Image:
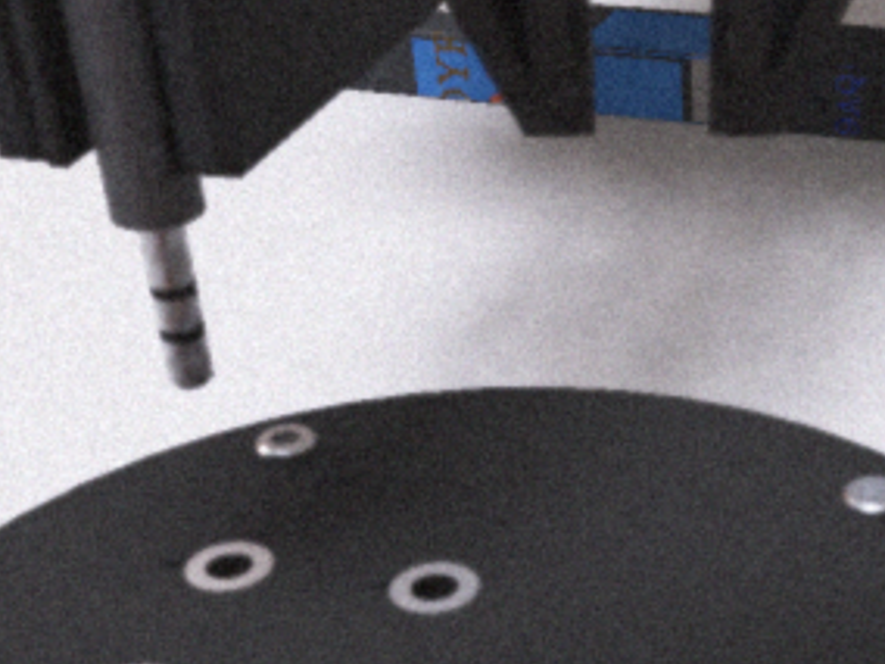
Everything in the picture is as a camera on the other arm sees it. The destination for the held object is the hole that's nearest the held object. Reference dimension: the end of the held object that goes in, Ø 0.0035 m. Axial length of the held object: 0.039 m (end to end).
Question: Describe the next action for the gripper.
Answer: It's lined up and straight, so slide it straight in.
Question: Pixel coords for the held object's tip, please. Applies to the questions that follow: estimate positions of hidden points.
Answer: (193, 383)
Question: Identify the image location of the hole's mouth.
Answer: (229, 566)
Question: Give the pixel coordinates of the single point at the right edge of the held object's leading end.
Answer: (209, 380)
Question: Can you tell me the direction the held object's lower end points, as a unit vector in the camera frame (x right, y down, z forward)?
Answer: [0.02, 0.81, 0.59]
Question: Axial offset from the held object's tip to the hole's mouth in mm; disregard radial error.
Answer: 17 mm
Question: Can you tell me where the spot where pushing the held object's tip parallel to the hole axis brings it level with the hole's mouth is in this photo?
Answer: (230, 566)
